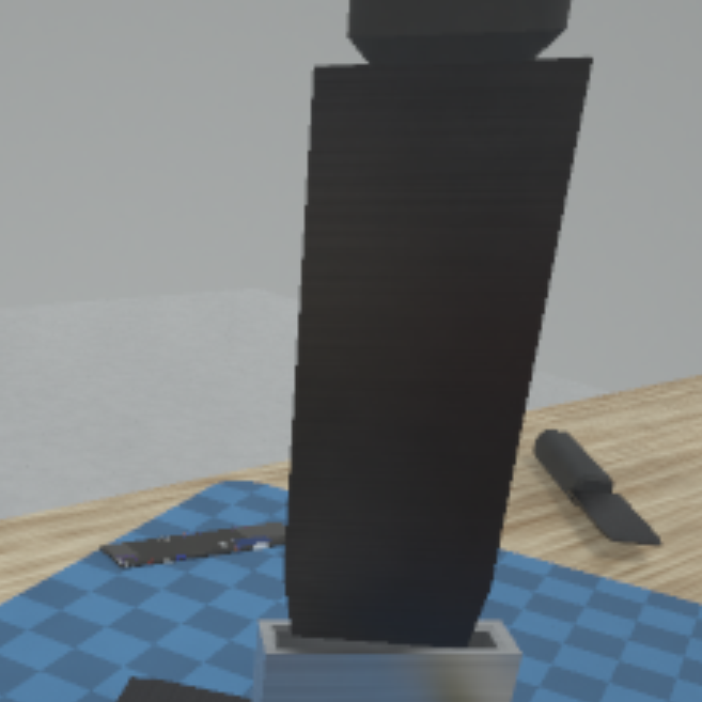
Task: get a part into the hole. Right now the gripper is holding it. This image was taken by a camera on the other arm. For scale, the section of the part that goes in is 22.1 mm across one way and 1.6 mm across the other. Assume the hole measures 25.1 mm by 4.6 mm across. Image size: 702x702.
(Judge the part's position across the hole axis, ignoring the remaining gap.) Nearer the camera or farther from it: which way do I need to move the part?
Farther from it.
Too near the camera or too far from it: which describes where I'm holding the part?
Too near the camera.
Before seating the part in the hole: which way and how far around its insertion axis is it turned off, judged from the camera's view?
clockwise 12°
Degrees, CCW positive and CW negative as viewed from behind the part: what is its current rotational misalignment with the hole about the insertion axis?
-12°
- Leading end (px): (377, 640)
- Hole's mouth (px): (386, 636)
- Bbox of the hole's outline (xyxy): [275, 627, 500, 646]
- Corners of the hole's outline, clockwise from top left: (275, 627), (489, 627), (500, 646), (280, 646)
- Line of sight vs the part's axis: 61°
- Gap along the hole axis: 0.4 mm
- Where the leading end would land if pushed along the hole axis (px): (377, 644)
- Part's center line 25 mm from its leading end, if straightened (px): (412, 421)
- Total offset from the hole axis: 2.4 mm
